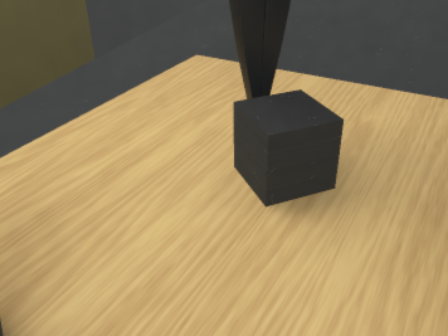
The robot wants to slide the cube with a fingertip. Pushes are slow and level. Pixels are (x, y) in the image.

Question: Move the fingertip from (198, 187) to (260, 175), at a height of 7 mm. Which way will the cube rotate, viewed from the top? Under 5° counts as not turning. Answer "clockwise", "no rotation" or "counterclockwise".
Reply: no rotation
